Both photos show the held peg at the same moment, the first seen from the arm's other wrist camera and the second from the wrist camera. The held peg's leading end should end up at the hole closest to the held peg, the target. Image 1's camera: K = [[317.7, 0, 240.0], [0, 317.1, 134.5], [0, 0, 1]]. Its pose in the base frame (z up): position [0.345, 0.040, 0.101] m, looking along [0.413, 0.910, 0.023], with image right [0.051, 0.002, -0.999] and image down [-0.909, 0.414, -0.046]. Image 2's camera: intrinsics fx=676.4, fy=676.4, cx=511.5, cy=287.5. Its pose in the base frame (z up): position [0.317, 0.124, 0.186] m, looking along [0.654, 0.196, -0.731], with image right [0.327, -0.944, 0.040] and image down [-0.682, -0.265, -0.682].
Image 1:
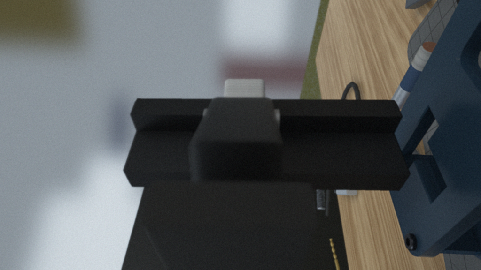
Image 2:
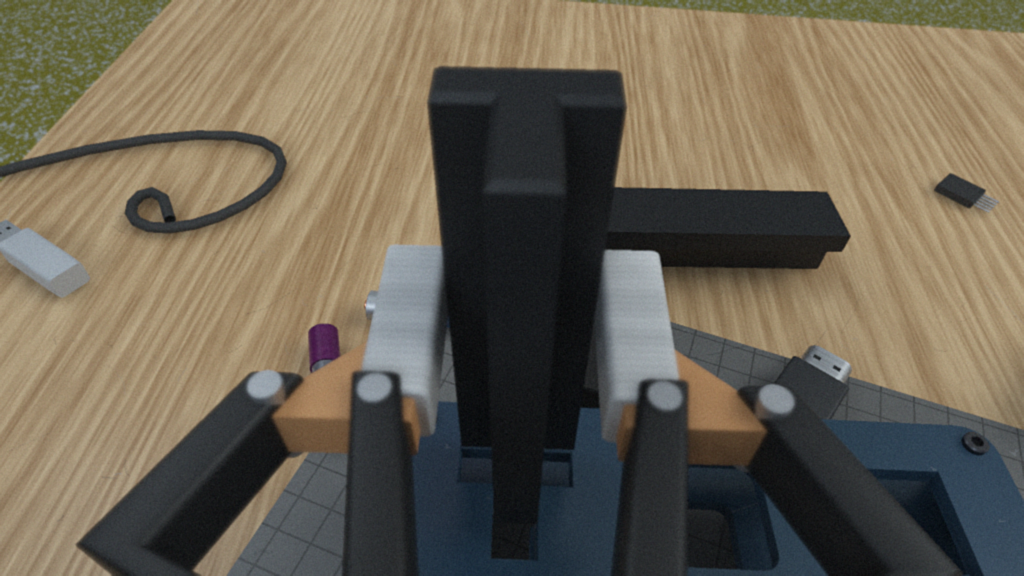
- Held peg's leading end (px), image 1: [395, 152]
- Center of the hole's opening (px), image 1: [423, 161]
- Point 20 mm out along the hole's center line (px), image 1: [363, 158]
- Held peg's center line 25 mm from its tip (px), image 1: [322, 151]
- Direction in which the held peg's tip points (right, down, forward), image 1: [1.00, 0.01, -0.03]
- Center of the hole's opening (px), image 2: [514, 500]
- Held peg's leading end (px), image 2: [517, 469]
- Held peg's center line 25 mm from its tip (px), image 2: [518, 408]
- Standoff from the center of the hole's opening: 8.4 mm
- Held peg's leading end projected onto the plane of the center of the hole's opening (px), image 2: [515, 487]
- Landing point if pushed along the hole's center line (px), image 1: [420, 153]
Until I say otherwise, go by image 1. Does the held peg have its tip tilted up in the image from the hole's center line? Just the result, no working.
Yes
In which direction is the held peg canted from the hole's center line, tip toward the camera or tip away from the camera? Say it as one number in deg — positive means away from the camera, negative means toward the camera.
-0.7
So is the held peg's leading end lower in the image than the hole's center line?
No
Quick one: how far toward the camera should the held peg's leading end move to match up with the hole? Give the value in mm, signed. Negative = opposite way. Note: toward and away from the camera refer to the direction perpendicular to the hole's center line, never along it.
2.1
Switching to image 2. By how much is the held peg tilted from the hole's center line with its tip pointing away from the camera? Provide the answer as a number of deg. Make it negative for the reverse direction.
1.3
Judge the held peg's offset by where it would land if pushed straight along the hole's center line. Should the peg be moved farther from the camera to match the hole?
No
